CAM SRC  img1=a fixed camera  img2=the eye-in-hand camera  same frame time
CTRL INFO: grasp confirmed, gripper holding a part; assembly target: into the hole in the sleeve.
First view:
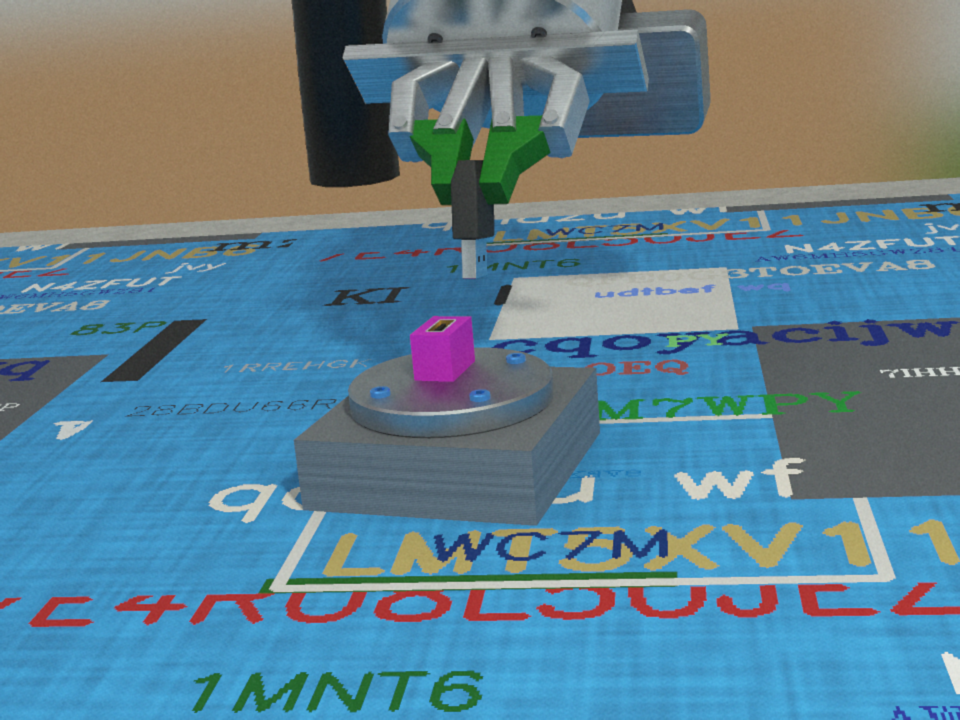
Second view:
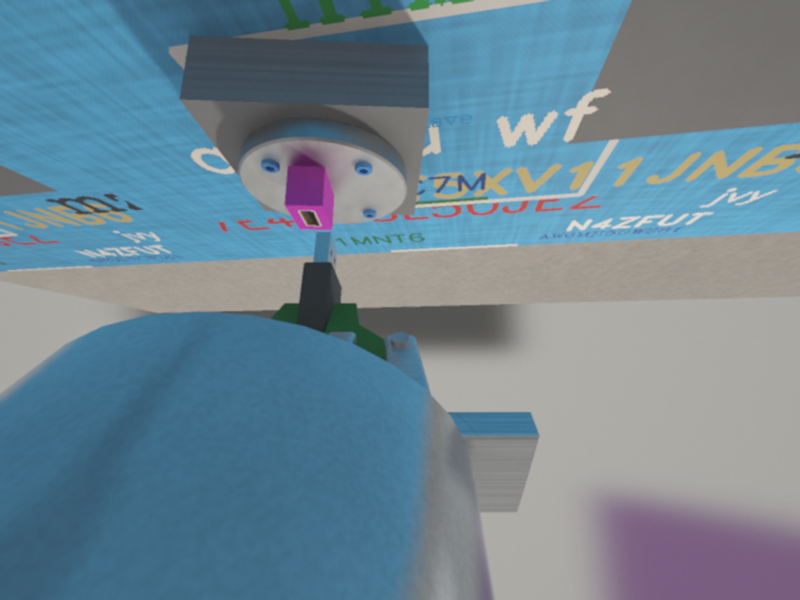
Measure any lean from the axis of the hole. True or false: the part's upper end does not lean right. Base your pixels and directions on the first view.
false
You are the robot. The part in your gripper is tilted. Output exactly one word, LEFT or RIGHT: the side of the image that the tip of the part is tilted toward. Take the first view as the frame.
LEFT
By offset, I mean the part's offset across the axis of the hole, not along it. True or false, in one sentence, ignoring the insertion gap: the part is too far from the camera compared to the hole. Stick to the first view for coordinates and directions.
True, it is too far from the camera.
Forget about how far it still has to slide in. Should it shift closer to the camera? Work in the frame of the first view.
Yes
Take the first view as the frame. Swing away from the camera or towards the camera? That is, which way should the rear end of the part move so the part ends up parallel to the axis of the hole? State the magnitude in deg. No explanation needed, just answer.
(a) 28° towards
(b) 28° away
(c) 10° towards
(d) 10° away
c
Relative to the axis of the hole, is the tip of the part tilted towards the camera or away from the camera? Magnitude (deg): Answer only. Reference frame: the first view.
towards, 10°
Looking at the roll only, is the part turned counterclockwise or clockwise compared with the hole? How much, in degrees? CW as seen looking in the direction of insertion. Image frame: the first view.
counterclockwise, 2°
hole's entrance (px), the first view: [441, 325]
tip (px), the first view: [475, 277]
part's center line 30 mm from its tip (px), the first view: [472, 178]
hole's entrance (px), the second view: [310, 218]
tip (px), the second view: [327, 241]
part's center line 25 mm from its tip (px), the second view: [320, 313]
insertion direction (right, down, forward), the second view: [0.01, -0.98, 0.20]
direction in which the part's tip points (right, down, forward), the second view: [0.00, -0.93, 0.37]
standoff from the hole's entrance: 12.6 mm
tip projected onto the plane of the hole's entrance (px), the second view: [329, 205]
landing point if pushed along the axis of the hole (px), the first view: [478, 316]
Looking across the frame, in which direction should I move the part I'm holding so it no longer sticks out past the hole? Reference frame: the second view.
To the left.
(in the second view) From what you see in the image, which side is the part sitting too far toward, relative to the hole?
The right
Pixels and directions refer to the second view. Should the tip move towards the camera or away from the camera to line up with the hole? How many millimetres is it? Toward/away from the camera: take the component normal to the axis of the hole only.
away, 12.0 mm
